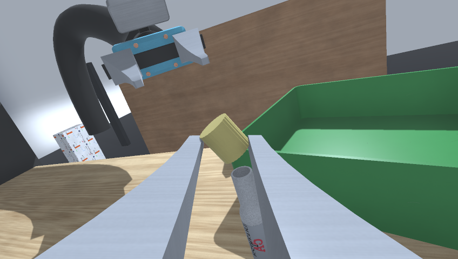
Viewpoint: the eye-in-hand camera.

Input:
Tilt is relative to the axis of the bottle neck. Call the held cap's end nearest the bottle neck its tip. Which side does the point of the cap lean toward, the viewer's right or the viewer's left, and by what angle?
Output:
The viewer's right, 25.3°

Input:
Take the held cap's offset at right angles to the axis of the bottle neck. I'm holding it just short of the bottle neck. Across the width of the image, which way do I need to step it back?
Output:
To the left.

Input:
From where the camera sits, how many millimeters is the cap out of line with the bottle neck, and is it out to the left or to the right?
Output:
1 mm, to the right

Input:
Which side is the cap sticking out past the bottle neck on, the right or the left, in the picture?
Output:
right

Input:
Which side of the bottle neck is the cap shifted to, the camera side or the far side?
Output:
The camera side, 5 mm.

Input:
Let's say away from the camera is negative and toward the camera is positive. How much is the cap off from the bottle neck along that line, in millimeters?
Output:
+5 mm
